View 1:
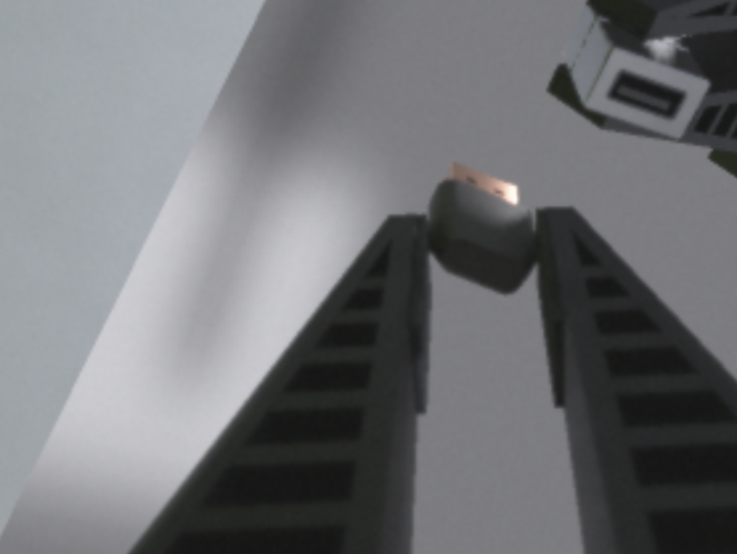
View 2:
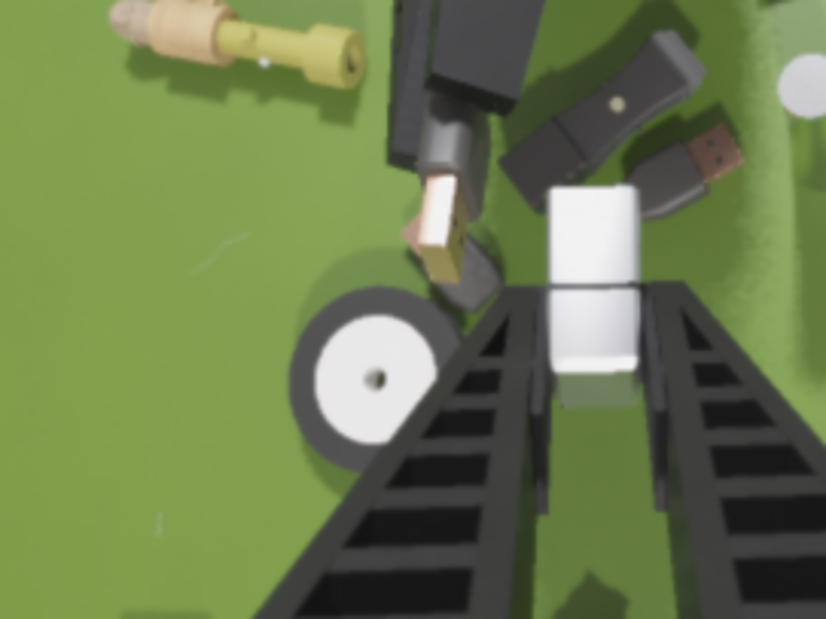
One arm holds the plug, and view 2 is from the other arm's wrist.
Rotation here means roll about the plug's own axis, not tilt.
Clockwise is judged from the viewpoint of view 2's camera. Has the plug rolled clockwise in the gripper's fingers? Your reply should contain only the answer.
No

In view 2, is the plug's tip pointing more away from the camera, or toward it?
Toward

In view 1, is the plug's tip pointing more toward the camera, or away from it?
Away
